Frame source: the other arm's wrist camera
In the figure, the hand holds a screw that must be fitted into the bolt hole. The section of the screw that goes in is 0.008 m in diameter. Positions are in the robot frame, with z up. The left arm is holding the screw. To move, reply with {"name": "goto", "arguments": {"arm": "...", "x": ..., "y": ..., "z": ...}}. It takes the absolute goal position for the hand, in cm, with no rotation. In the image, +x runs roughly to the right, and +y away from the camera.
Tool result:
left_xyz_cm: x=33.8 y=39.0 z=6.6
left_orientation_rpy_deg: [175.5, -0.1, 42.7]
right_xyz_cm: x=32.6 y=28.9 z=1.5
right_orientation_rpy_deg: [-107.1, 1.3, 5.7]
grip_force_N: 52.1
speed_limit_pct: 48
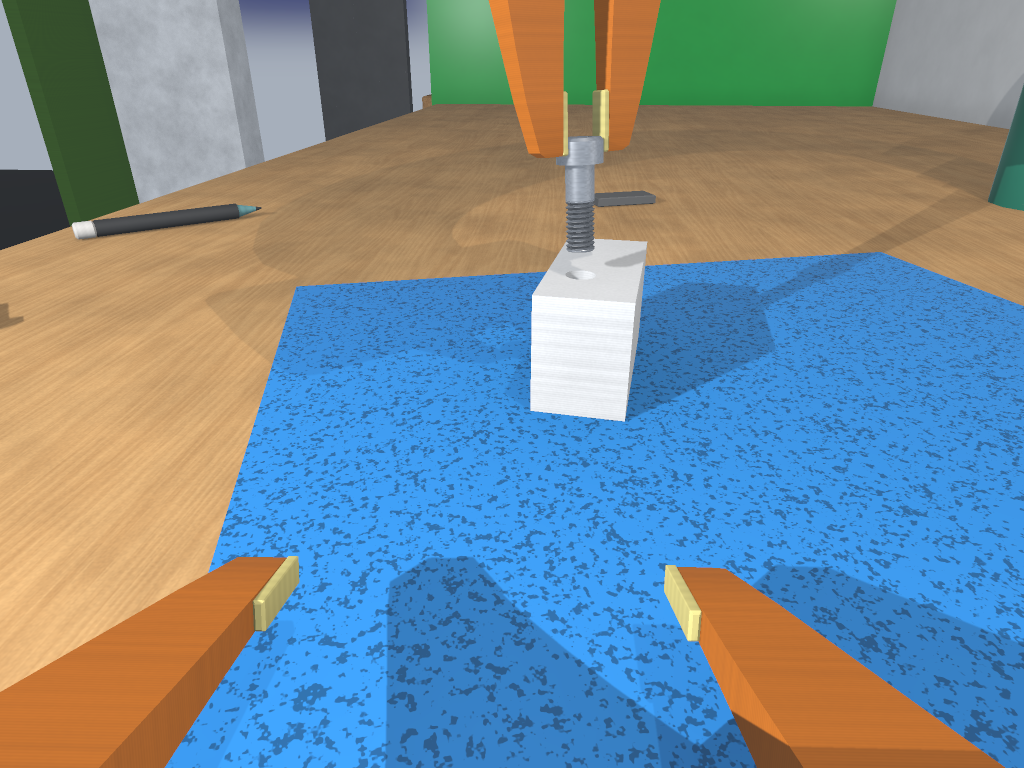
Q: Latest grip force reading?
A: 52.1 N

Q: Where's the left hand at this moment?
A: x=33.8 y=39.0 z=6.6

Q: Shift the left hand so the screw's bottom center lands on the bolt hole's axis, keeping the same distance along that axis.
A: {"name": "goto", "arguments": {"arm": "left", "x": 33.8, "y": 39.0, "z": 6.6}}

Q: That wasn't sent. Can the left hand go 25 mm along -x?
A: {"name": "goto", "arguments": {"arm": "left", "x": 31.3, "y": 39.0, "z": 6.6}}
